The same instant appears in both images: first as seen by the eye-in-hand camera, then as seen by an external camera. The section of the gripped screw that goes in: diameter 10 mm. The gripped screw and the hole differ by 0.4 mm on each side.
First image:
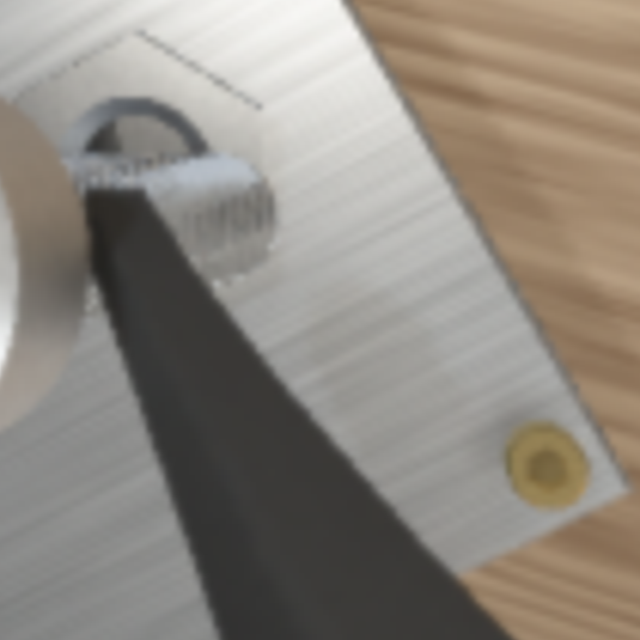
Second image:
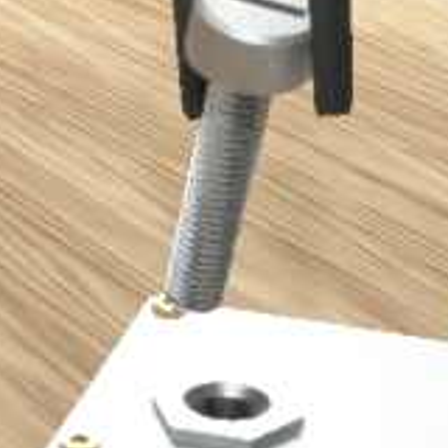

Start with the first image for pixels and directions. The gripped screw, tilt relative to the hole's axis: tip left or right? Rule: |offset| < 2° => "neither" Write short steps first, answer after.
Tip at (222, 216)
30 mm back along its center line: (61, 238)
If it were straight, that would be at (196, 314)
The difference has a component of 137.1 px left
At about 16.03 px/mm, that's 137.1 / 16.03 = 8.6 mm
Its back end leans asin(8.6 / 30) = 17° that way, so its tip points right
Answer: right
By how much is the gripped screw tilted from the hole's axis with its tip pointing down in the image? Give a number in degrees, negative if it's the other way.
7
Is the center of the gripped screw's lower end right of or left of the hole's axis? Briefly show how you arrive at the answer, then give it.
Tip at (222, 216), hole at (134, 179)
Gap along the axis ≈ 15.8 mm
Pushed straight in, it lands at (231, 181)
Its miss has a component of 97.0 px right
Scale that way ≈ 11.2 px/mm
Offset = 97.0 / 11.2 = 8.7 mm
Answer: right
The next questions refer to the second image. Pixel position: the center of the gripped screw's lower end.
(193, 296)
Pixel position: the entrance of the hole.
(227, 400)
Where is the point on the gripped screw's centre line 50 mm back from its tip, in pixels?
(252, 38)
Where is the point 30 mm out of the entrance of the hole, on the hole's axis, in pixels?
(239, 230)
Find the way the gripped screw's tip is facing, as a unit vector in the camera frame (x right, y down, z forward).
[-0.14, 0.73, 0.67]
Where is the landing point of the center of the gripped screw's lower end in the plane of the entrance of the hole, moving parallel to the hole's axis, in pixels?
(187, 383)
